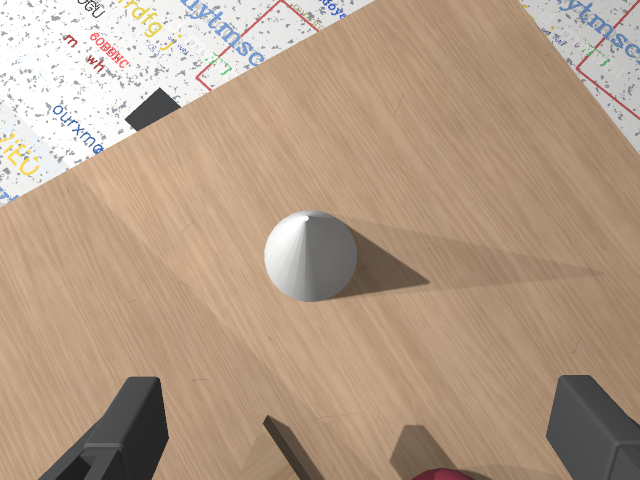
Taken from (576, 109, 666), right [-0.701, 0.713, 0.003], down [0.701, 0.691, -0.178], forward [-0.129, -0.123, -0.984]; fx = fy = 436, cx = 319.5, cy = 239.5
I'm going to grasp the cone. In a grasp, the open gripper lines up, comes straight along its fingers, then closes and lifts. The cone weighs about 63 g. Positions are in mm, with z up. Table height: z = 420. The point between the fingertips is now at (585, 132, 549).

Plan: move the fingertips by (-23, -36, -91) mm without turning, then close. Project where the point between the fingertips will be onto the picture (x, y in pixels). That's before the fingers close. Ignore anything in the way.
(320, 278)

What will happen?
A finger catches its edge, and pushes it aside.
